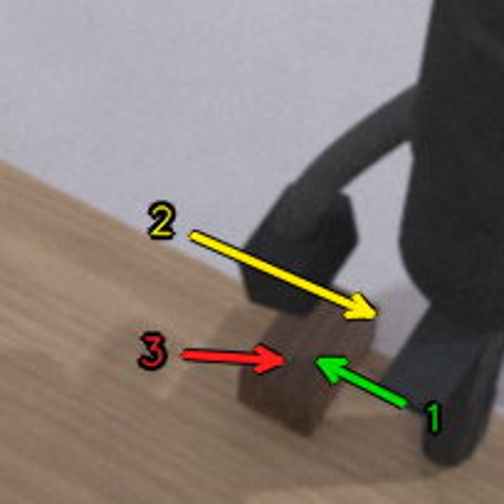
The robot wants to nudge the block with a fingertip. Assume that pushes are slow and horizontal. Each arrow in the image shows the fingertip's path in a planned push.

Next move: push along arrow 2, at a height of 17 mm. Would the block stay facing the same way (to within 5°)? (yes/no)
no
